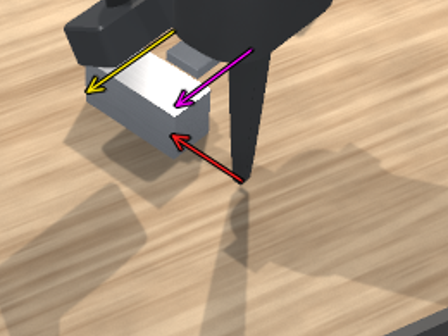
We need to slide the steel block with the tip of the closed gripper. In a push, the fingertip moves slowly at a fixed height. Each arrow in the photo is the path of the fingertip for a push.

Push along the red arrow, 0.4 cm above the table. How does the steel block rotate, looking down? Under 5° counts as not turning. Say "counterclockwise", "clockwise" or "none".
none
